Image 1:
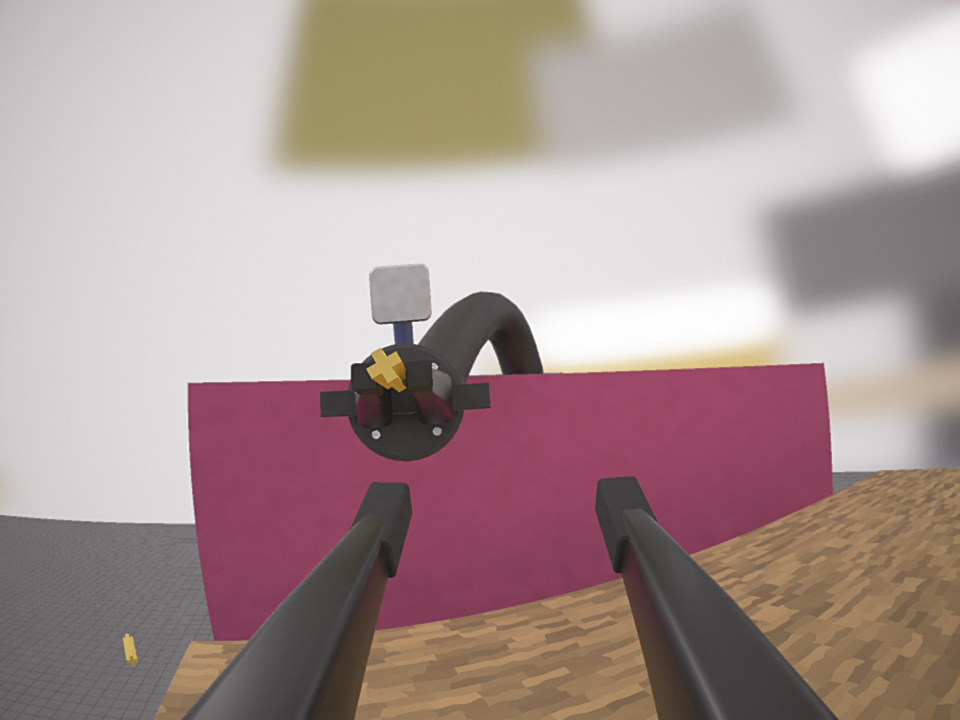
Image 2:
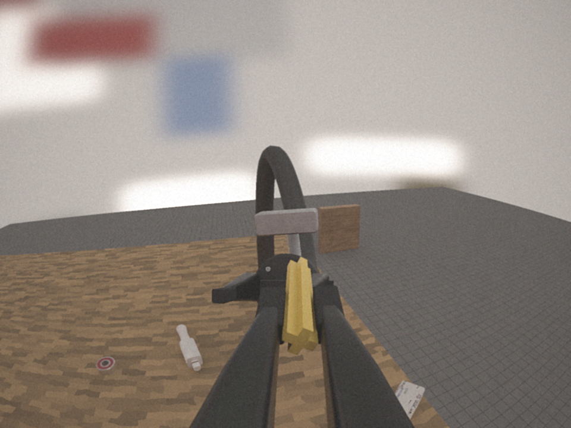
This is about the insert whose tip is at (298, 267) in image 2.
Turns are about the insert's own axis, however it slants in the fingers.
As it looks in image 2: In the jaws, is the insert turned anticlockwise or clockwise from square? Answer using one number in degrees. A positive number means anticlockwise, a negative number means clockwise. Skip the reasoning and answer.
-27.4
